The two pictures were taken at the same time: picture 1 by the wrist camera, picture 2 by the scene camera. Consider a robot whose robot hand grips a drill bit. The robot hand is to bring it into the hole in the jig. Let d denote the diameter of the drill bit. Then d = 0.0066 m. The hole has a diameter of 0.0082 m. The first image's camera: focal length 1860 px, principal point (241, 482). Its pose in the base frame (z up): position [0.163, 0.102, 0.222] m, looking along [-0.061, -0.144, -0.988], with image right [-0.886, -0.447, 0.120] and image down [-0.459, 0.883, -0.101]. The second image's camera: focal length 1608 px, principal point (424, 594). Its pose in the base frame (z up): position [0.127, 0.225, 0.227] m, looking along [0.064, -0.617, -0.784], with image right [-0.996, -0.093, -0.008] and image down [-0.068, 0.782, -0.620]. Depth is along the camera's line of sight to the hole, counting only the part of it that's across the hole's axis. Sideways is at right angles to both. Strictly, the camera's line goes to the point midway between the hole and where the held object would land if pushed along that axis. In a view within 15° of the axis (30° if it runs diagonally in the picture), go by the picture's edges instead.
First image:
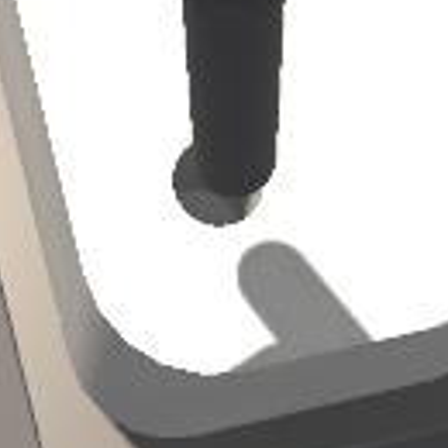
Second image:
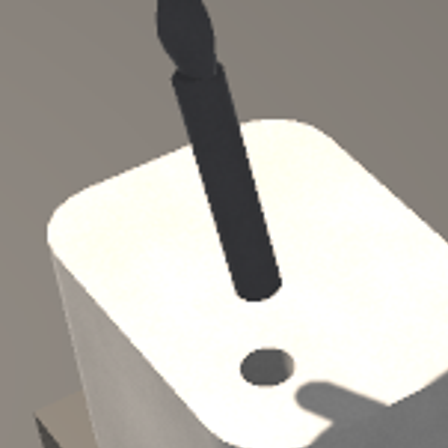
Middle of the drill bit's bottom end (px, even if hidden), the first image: (235, 160)
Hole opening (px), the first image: (218, 181)
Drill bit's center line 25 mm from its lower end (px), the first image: (233, 26)
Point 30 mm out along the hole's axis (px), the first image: (263, 73)
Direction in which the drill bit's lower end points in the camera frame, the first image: [0.00, 0.18, 0.98]
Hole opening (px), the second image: (267, 367)
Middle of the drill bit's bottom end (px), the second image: (259, 289)
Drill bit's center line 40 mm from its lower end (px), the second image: (183, 23)
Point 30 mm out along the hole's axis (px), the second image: (248, 200)
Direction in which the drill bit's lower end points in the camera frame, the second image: [0.15, 0.64, 0.76]
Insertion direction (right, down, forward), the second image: [0.01, 0.62, 0.78]
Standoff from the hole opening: 17 mm
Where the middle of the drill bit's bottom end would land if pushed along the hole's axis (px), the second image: (270, 381)
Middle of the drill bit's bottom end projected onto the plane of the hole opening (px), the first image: (212, 213)

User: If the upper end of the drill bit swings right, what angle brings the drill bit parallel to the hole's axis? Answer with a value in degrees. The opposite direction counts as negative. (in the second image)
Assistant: +8

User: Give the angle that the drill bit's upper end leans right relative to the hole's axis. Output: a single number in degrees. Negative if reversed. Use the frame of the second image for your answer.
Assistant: -8

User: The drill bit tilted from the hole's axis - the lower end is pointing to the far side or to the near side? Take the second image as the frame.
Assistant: Near side

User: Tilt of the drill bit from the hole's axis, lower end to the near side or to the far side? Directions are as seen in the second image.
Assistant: Near side

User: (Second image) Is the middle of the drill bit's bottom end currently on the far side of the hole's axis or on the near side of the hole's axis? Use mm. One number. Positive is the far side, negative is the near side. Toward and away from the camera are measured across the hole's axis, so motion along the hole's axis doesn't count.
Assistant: -3

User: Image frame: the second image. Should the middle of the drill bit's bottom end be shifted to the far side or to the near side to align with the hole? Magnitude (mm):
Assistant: Far side, 3 mm
